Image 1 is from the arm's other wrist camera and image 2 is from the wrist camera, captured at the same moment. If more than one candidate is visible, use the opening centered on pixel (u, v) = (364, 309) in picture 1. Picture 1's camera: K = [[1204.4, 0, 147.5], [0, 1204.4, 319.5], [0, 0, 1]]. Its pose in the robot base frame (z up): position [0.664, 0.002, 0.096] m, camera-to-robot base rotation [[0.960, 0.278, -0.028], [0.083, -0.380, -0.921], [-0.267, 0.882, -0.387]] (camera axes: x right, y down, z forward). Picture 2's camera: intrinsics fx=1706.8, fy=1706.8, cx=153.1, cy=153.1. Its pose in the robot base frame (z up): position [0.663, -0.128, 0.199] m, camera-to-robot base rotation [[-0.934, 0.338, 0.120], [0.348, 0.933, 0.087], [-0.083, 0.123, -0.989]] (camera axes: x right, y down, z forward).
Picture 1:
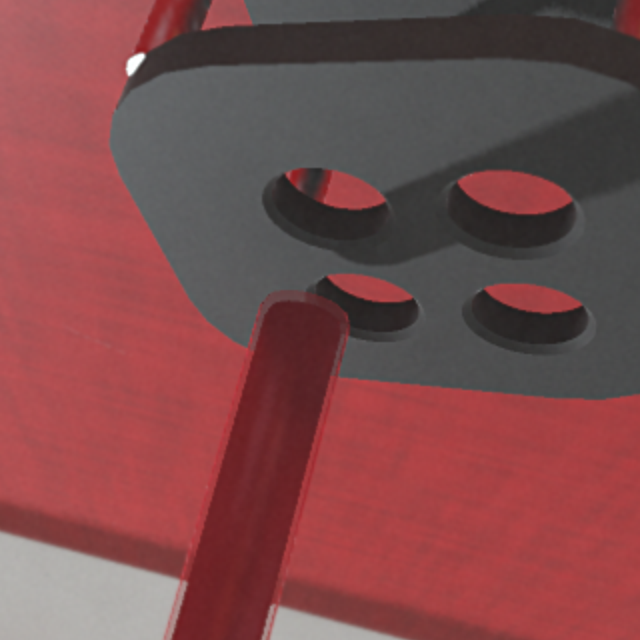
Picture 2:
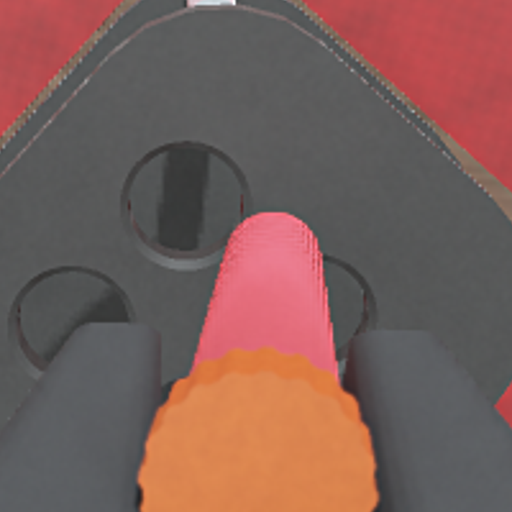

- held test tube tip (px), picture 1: x=306, y=309
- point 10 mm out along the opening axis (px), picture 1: x=341, y=394
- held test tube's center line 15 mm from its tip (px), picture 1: x=266, y=456
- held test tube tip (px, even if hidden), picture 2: x=272, y=258
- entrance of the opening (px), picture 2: x=185, y=206
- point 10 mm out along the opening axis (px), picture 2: x=186, y=230
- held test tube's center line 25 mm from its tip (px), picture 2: x=269, y=303
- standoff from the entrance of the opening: 6 mm
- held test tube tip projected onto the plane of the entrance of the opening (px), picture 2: x=269, y=243
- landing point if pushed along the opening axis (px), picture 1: x=321, y=260
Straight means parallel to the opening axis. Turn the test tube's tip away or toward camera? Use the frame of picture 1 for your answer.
away
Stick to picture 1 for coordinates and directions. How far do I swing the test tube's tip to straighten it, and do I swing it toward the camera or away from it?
7°, away from the camera
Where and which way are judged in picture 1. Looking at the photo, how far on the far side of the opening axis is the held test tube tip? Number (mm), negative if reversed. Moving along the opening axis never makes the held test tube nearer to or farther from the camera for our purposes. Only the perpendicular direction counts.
-7
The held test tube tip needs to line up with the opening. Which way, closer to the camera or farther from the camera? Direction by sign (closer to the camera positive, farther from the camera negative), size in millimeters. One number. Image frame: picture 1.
-7
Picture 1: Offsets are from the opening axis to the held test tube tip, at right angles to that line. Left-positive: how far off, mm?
5 mm
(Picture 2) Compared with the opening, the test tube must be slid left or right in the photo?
Left
